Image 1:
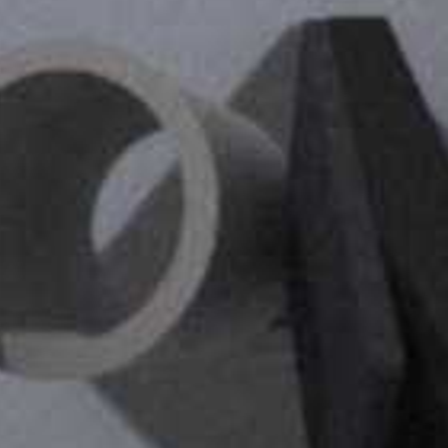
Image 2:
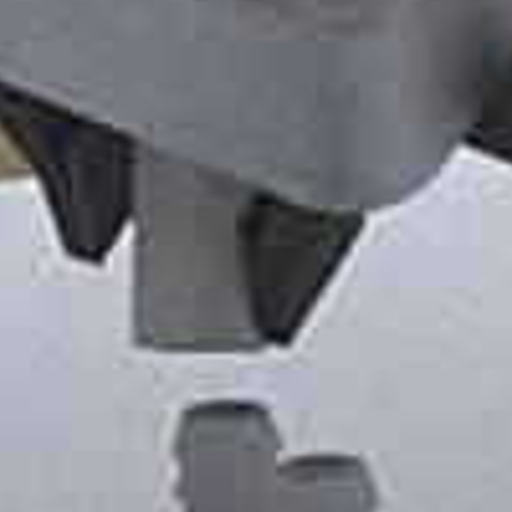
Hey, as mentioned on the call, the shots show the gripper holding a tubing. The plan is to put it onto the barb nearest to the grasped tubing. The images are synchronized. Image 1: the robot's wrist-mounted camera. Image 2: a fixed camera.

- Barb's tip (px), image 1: (275, 282)
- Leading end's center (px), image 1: (186, 226)
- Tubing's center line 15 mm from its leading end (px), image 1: (130, 216)
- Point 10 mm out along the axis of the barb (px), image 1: (248, 304)
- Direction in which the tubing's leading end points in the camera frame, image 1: [0.31, 0.27, 0.91]
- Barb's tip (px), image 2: (224, 411)
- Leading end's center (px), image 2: (201, 346)
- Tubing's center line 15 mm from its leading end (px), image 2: (204, 239)
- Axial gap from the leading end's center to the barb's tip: 7.5 mm
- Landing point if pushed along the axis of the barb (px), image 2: (205, 397)
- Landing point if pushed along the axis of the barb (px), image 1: (210, 214)
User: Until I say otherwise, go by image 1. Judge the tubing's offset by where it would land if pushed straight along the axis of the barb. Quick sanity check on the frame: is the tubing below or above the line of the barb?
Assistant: Above
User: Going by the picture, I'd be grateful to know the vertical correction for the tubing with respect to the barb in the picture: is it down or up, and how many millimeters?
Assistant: Down, 5.4 mm
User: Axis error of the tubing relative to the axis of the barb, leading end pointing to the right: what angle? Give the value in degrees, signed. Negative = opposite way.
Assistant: -1
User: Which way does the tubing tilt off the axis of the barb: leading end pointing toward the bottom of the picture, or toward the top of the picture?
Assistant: Down
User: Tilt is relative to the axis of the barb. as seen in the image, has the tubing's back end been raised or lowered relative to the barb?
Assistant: it's been raised.
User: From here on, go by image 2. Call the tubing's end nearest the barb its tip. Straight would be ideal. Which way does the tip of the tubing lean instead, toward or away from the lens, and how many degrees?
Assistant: Toward the lens, 9°
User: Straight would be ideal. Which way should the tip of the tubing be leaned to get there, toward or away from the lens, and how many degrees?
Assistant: Away from the lens, 9°
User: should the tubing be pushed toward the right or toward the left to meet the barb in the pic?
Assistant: toward the right
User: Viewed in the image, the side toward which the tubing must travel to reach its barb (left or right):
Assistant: Right
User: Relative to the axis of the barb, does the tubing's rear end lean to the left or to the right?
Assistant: Right
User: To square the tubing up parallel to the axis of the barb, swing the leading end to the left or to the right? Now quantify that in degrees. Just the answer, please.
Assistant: 5° right
